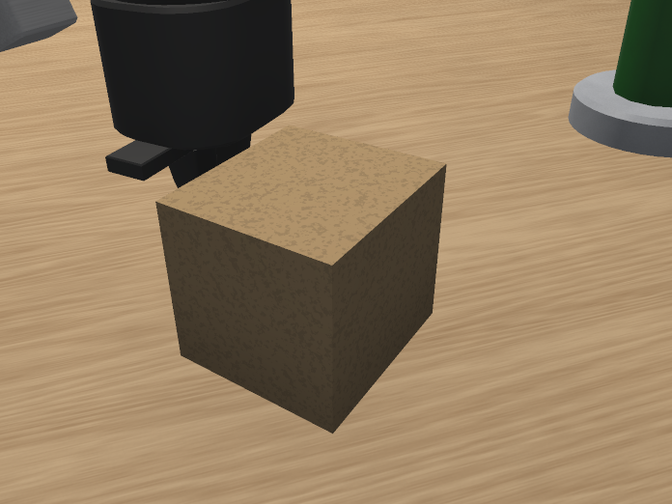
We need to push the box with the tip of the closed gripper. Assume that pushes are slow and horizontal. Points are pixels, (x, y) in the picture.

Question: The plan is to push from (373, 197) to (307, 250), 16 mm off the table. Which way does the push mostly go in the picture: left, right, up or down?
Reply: left

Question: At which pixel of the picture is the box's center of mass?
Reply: (308, 263)

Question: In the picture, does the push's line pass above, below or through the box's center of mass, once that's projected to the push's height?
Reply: Above it

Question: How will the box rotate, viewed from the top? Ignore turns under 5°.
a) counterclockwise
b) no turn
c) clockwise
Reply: a
